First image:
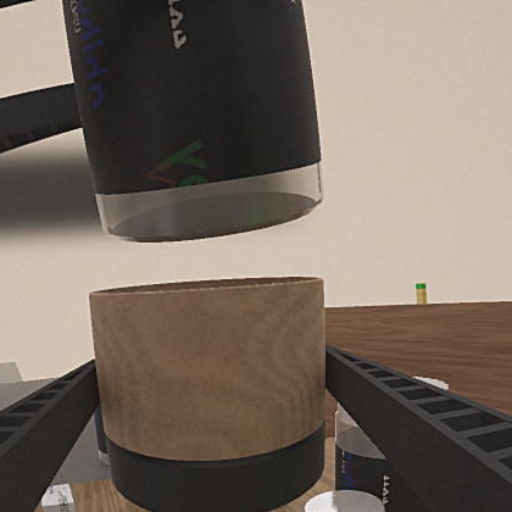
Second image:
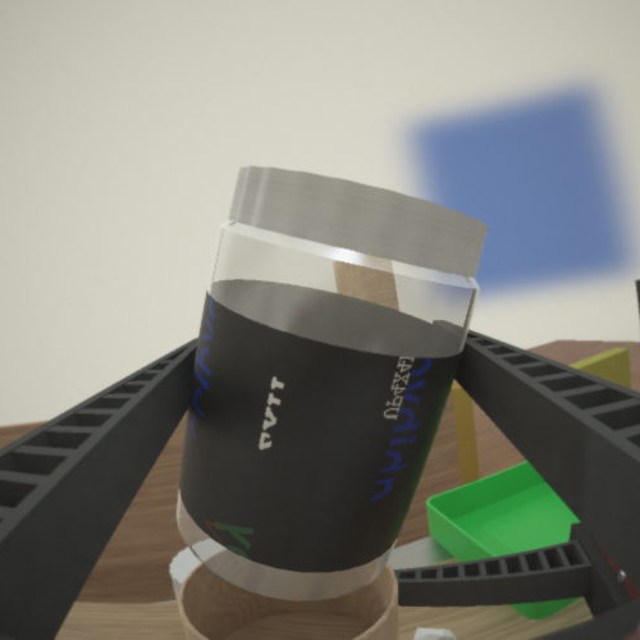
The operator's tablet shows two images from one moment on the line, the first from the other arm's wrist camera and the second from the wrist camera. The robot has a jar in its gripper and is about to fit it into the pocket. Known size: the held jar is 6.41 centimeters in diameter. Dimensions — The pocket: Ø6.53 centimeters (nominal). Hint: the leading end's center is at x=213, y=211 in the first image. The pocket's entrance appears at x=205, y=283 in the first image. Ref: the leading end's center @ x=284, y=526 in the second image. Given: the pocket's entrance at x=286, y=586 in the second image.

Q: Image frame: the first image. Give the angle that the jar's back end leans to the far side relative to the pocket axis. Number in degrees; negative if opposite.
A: -19
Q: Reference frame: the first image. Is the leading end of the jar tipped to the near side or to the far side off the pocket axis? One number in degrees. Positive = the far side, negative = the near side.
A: 19
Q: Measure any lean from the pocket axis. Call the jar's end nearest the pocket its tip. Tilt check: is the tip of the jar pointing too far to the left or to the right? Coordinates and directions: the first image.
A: right
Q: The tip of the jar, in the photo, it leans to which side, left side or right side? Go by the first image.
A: right
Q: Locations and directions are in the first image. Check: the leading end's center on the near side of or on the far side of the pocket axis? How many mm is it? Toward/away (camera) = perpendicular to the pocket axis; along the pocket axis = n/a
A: 0.6 mm to the near side
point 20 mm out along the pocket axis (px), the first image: x=201, y=215
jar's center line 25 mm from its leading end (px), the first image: x=200, y=126
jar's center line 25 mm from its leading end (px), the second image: x=301, y=458
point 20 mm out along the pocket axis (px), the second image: x=279, y=533
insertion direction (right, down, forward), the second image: [0.07, 1.00, -0.01]
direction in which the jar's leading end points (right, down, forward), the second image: [-0.23, 0.96, 0.15]
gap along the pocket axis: 20.8 mm
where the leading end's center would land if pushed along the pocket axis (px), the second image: x=291, y=580
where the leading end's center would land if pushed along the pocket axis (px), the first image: x=217, y=282
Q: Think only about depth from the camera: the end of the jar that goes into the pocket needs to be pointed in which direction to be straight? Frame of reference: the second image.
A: Toward the camera
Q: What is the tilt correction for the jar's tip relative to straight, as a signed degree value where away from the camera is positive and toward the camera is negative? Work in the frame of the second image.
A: -12°
